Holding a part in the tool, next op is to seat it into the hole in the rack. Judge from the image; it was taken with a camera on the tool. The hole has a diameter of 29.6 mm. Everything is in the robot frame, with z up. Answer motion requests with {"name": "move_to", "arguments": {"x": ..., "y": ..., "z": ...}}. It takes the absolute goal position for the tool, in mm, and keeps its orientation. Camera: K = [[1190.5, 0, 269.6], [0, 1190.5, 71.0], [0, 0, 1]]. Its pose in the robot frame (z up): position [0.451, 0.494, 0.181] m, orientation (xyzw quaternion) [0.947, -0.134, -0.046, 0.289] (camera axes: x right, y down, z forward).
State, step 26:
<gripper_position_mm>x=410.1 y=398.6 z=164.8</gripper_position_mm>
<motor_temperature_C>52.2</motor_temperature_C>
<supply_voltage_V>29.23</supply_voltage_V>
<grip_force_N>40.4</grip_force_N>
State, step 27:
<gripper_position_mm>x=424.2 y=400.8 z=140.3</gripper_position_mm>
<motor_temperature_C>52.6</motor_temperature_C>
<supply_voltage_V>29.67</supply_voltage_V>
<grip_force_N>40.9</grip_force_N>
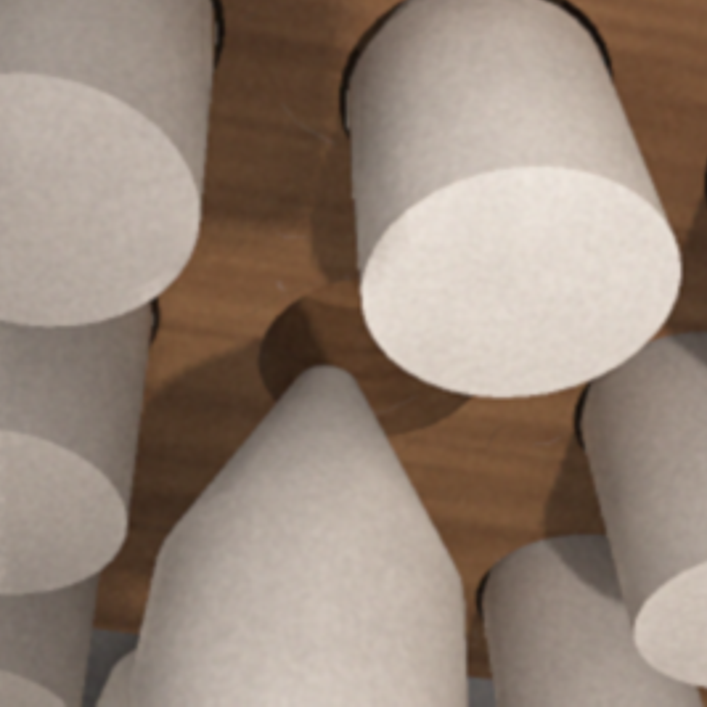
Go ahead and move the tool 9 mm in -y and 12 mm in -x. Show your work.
Now at x=424.2 y=400.8 z=140.3
Move by x=-12.0 y=-9.0 z=0.0
x: 424.2 - 12.0 = 412.2
y: 400.8 - 9.0 = 391.8
z: 140.3 + 0.0 = 140.3
Answer: {"name": "move_to", "arguments": {"x": 412.2, "y": 391.8, "z": 140.3}}
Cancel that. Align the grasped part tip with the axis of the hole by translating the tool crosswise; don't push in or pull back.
{"name": "move_to", "arguments": {"x": 426.4, "y": 383.6, "z": 140.3}}
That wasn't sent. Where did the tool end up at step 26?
x=410.1 y=398.6 z=164.8
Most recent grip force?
40.9 N
